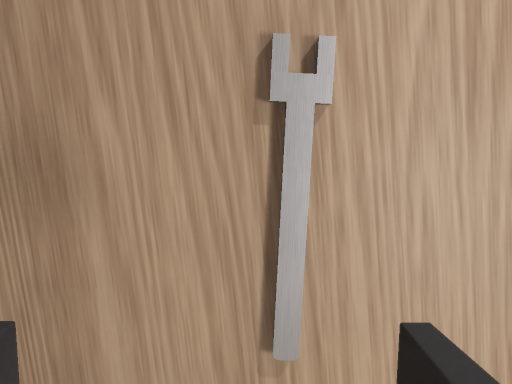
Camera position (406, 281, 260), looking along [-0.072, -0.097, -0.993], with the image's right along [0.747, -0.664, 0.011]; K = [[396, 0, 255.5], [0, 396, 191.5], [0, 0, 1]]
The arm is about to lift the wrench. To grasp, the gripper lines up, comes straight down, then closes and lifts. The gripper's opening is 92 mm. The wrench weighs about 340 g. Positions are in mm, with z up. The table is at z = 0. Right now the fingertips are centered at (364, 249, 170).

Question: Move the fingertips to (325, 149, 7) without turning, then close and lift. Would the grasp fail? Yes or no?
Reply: Yes

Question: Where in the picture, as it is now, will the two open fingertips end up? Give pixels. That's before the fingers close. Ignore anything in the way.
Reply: (224, 368) and (359, 368)

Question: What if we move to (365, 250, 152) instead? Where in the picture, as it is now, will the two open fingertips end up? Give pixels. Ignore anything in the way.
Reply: (54, 320) and (377, 321)

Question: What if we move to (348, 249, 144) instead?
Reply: (28, 346) and (327, 347)

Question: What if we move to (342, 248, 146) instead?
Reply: (16, 361) and (316, 362)

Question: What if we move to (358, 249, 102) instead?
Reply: (103, 278) and (326, 279)

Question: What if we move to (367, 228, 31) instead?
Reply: (184, 253) and (338, 254)

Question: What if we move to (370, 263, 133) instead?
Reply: (65, 256) and (345, 257)

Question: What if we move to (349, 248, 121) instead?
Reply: (69, 315) and (321, 316)
